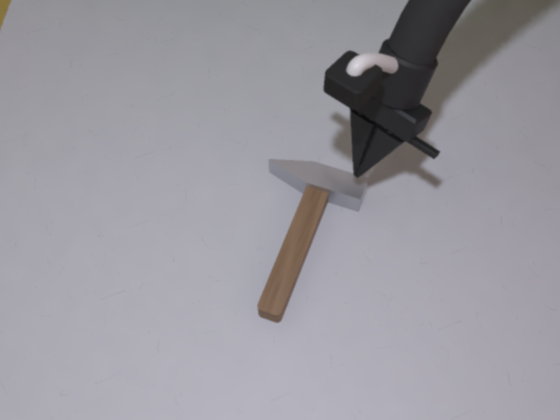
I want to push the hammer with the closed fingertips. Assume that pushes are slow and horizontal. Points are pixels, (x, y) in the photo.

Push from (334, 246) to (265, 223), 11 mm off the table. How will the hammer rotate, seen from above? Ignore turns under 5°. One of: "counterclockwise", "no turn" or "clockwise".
clockwise
